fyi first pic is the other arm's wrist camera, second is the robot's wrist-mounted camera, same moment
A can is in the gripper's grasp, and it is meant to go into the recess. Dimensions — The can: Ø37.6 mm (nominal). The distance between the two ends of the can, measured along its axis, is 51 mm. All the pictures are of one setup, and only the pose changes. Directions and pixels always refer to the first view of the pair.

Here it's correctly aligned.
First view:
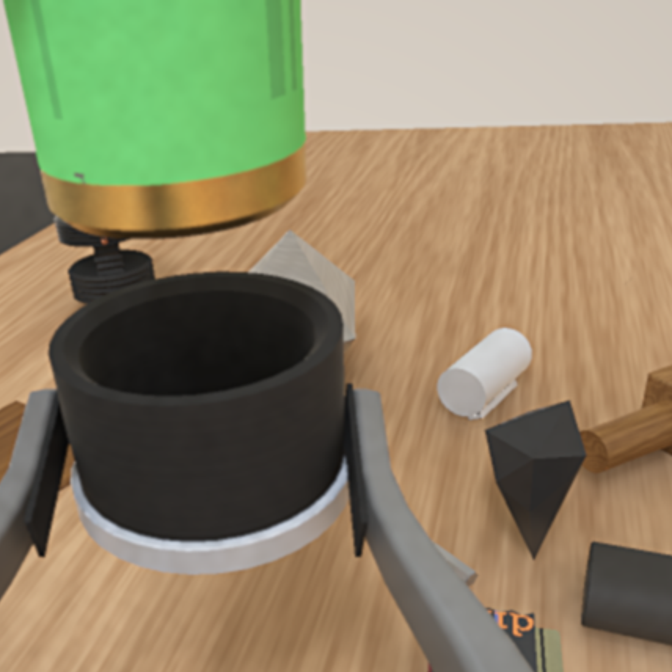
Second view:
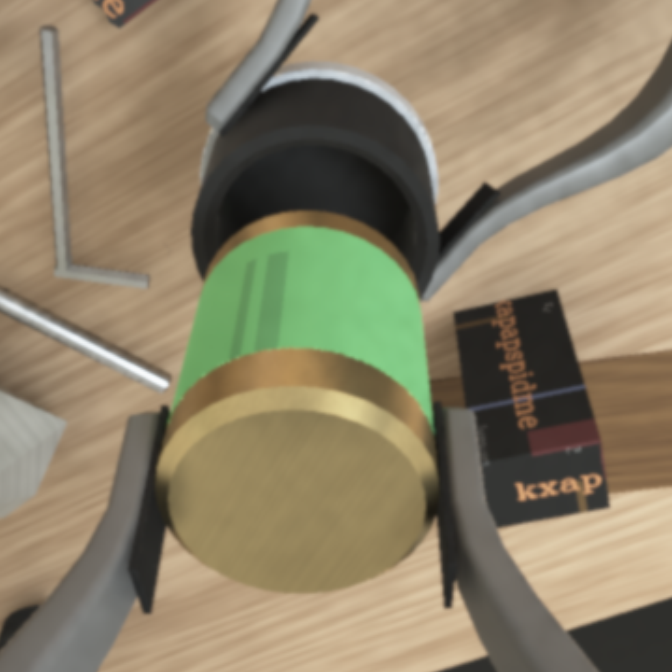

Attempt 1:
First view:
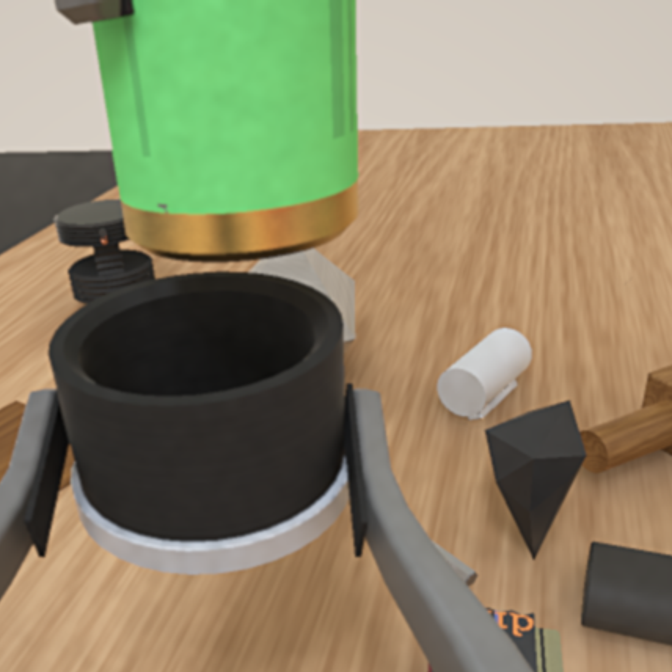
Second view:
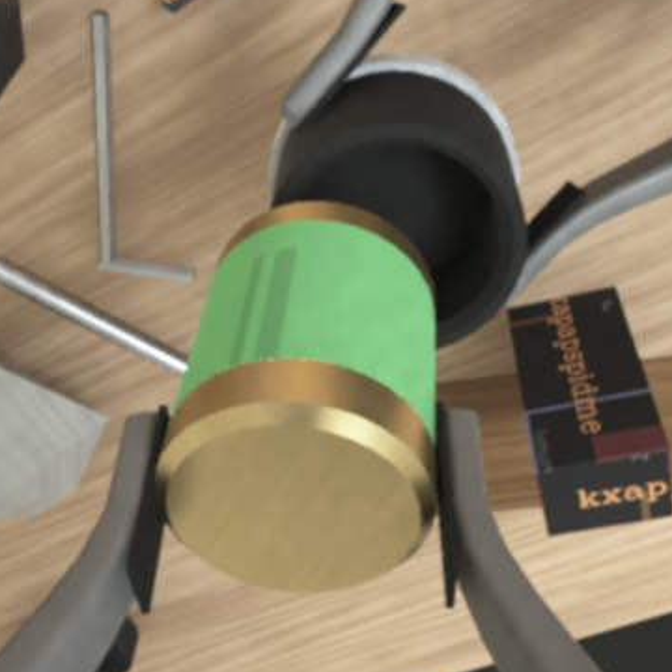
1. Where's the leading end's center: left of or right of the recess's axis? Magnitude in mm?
right, 9 mm

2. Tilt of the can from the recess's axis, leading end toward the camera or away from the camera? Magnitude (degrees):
toward, 4°
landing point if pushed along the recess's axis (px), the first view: (248, 300)
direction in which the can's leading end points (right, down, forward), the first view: [0.08, 0.87, 0.48]
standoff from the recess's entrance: 12 mm

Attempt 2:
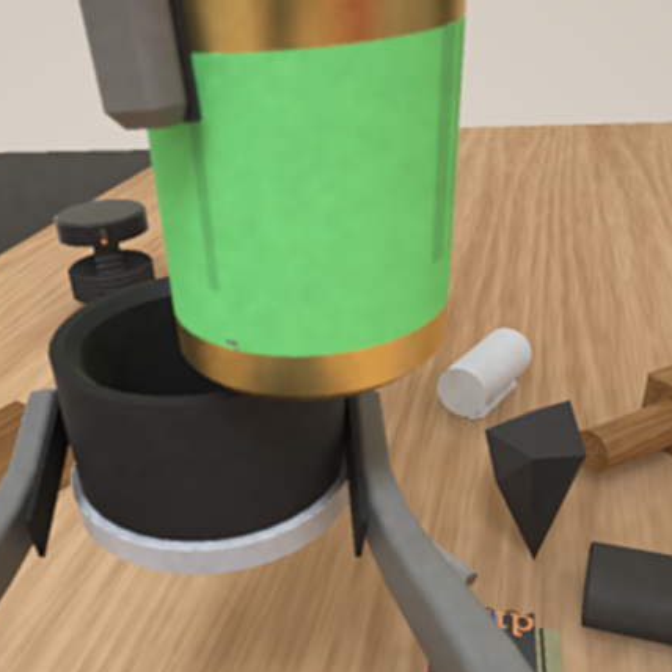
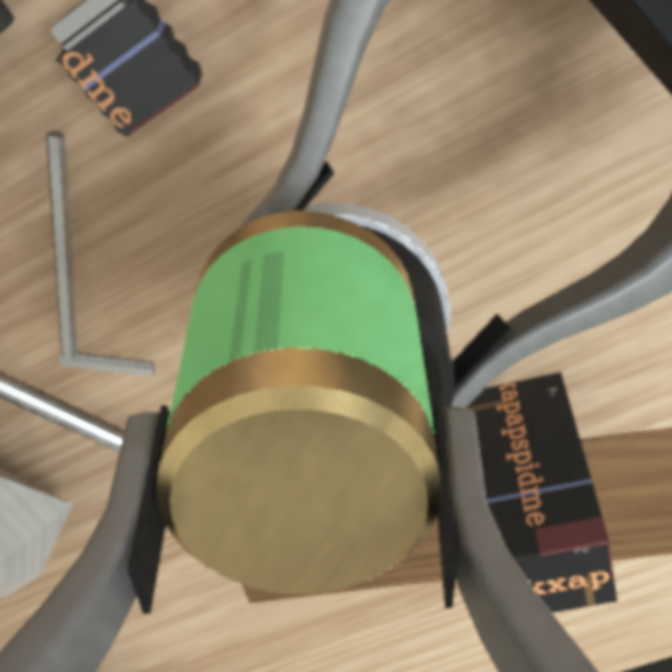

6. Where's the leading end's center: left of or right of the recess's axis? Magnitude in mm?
right, 17 mm

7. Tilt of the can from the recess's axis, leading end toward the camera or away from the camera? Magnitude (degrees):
away, 1°
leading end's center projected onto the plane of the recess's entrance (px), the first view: (312, 361)
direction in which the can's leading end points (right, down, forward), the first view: [0.08, 0.83, 0.56]
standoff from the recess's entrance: 4 mm

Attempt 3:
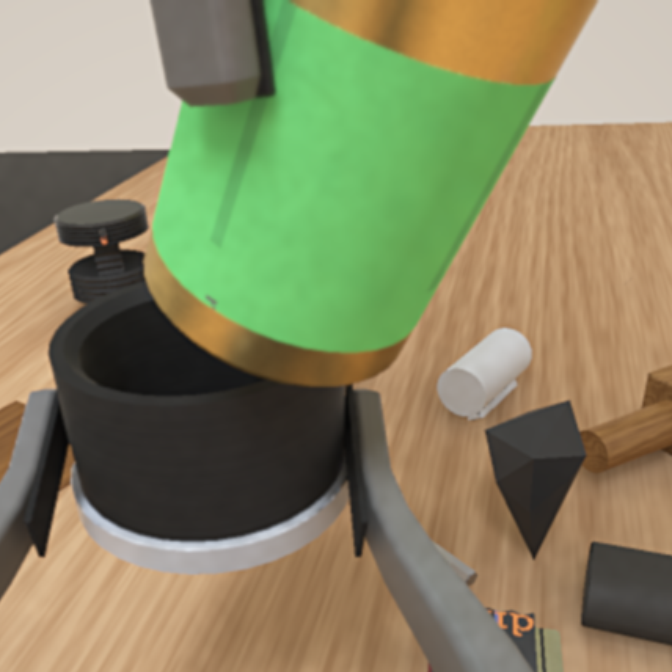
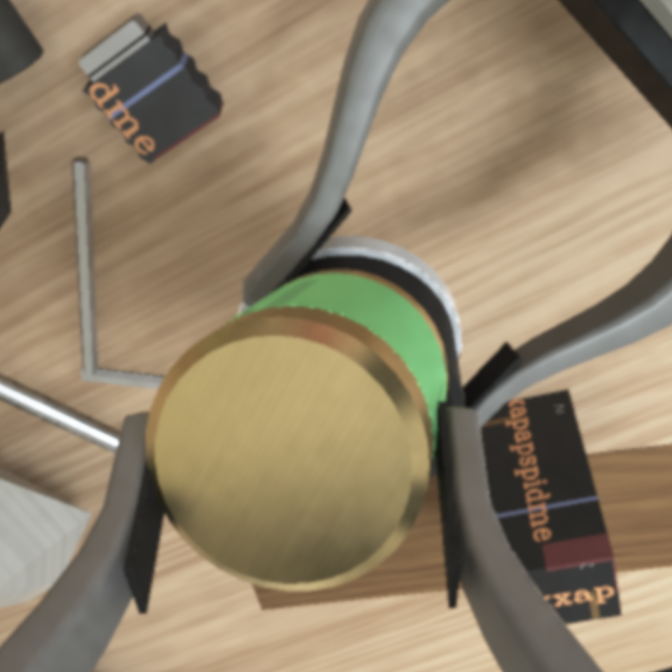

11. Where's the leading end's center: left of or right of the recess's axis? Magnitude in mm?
right, 12 mm

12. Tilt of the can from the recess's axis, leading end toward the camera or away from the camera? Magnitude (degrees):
away, 13°
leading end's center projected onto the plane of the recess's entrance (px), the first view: (277, 363)
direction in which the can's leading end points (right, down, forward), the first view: [-0.30, 0.69, 0.66]
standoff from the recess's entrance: 10 mm

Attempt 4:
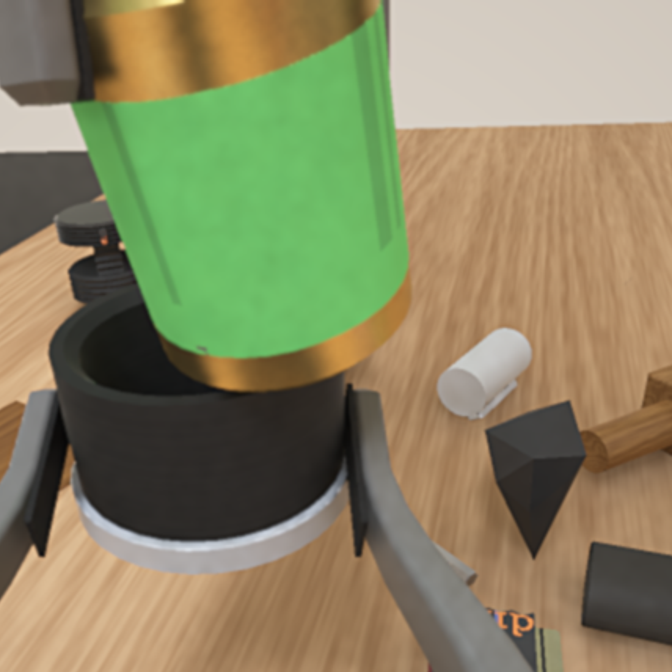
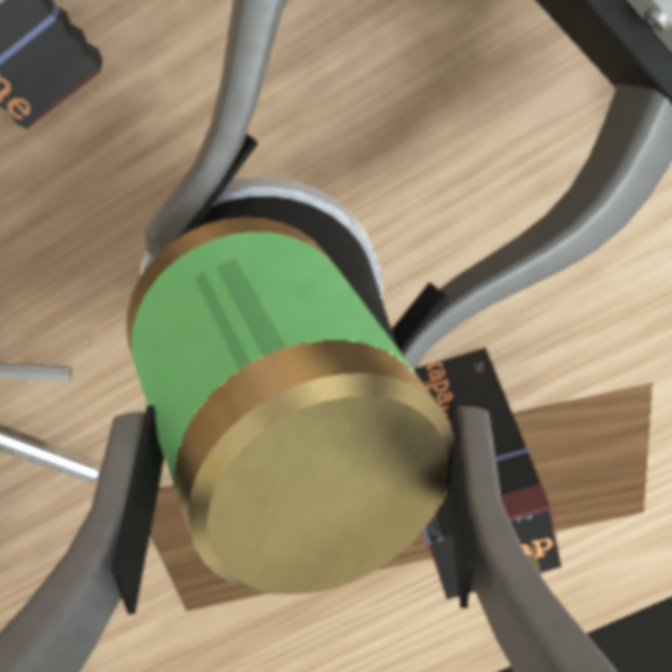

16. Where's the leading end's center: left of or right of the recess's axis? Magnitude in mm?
right, 14 mm

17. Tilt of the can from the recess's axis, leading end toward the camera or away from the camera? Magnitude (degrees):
away, 9°
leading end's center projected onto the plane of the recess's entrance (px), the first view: (287, 344)
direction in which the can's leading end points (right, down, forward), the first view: [0.22, 0.72, 0.66]
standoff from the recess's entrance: 5 mm
